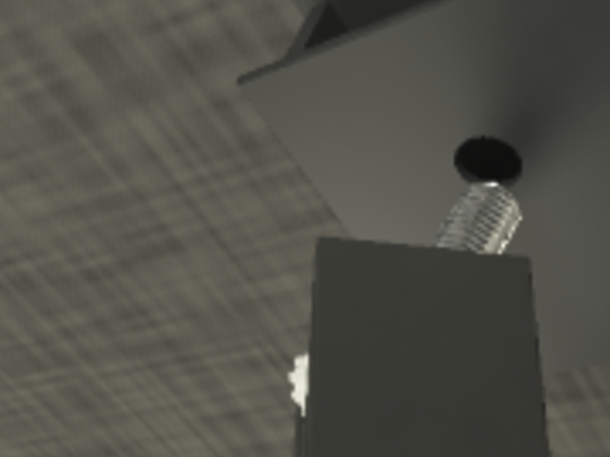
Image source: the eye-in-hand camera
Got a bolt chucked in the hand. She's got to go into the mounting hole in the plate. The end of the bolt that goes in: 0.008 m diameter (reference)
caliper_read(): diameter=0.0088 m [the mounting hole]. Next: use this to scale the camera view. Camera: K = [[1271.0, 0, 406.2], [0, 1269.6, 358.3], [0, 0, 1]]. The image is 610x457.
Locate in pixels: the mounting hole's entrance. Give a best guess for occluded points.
(488, 164)

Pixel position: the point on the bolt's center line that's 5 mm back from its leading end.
(477, 229)

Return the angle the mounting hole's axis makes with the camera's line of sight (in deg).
41

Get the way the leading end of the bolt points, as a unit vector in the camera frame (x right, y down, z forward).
[0.40, -0.67, 0.63]

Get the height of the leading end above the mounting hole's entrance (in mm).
2.6

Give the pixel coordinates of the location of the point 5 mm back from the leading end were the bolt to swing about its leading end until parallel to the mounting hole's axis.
(484, 232)

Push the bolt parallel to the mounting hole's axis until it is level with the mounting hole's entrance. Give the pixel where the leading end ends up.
(496, 192)

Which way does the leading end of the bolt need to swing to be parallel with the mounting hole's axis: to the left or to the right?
Left

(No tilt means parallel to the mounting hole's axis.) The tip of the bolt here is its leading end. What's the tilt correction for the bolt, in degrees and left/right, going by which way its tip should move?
10° left

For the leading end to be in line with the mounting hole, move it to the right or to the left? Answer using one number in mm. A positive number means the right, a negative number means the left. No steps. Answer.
-2.1

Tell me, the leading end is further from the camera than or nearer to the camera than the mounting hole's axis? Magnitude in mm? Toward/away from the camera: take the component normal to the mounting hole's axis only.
4.2 mm further

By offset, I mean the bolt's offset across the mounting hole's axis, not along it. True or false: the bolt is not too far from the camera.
False
